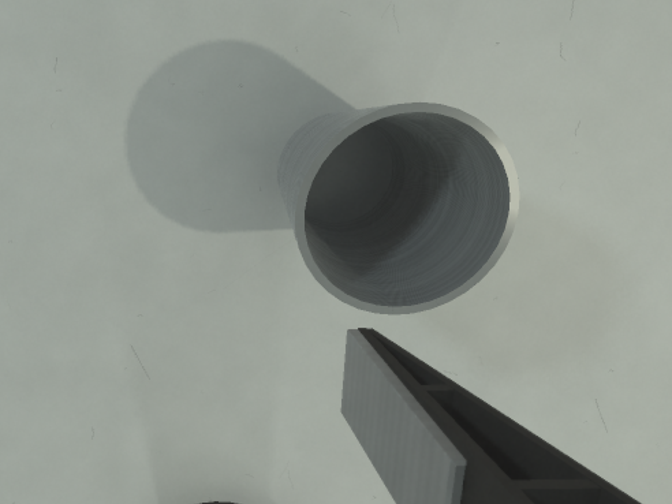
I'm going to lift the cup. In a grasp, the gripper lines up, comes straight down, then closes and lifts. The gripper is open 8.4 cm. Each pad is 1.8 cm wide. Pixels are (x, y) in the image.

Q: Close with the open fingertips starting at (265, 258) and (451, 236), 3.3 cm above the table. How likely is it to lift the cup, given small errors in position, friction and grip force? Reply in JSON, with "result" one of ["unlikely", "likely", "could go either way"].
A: {"result": "could go either way"}
